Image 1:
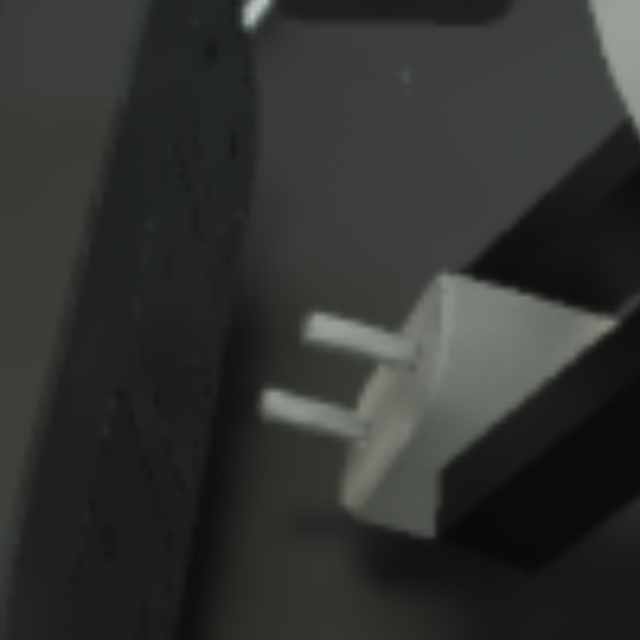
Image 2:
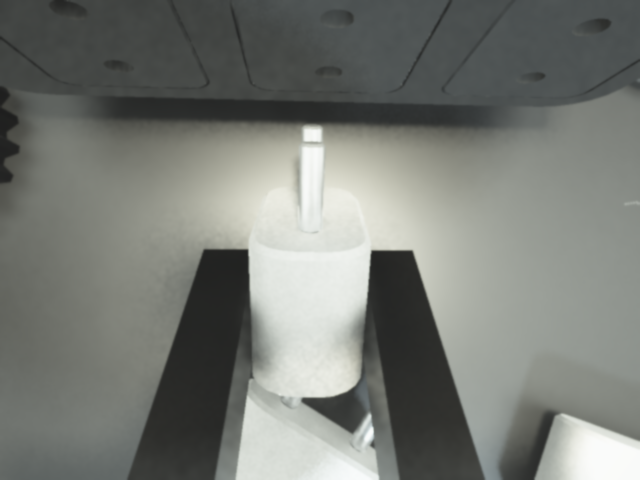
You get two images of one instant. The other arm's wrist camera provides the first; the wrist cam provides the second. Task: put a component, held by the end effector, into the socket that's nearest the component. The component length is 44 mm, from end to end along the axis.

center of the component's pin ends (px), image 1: (281,365)
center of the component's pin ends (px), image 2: (312,133)
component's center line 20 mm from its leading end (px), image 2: (310,234)
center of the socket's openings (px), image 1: (179,317)
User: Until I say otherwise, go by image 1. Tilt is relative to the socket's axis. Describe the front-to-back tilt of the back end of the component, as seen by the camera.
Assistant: Leaning away from the camera
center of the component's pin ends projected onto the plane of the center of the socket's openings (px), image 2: (313,64)
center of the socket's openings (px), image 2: (332,48)
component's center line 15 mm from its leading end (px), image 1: (387,394)
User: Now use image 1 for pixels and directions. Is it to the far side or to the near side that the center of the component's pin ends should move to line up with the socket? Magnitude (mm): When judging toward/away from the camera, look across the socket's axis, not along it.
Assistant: 3.1 mm to the near side
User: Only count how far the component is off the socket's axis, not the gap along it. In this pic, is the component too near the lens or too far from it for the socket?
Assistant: Too far
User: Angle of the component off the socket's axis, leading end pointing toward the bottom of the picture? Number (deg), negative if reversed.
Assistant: -16
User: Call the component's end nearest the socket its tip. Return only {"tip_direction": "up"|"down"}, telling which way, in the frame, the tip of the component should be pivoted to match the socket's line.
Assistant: {"tip_direction": "down"}
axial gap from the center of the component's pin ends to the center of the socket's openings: 13.0 mm
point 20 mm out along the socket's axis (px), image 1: (330,316)
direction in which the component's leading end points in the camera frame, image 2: [0.03, -0.93, -0.37]
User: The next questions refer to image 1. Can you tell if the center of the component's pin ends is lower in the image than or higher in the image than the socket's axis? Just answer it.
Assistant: lower
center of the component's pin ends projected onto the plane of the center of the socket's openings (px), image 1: (184,366)
